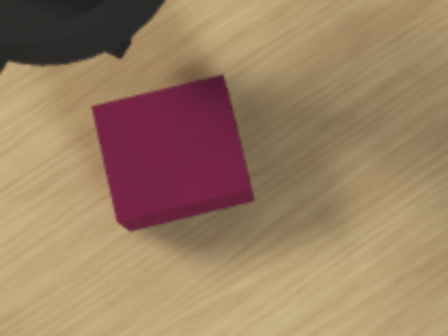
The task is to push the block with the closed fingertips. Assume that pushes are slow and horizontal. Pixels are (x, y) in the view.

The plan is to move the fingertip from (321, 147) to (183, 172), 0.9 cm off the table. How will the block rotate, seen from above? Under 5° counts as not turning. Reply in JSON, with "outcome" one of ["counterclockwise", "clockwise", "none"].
{"outcome": "clockwise"}
